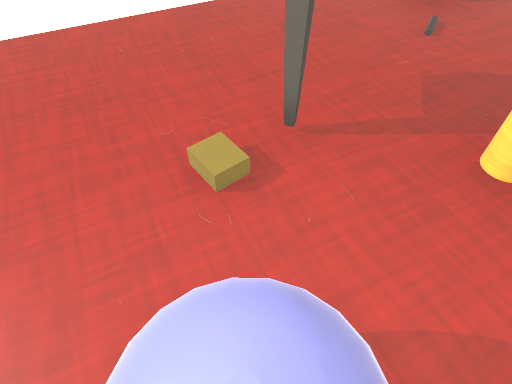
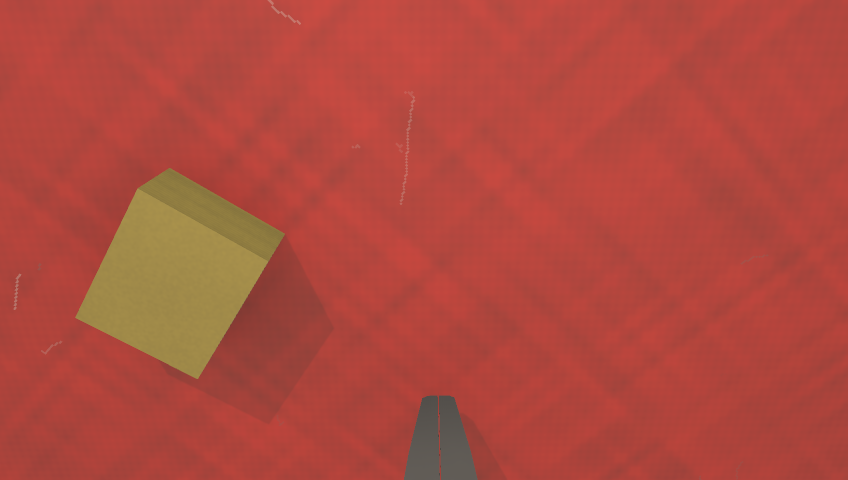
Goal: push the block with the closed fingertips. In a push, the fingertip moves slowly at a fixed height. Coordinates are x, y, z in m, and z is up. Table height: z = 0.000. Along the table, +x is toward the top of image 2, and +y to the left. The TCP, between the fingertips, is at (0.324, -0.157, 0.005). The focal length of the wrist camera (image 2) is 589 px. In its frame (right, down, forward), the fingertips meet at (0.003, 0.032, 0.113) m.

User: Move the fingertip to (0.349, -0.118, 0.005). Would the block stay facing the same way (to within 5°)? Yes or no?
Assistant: Yes
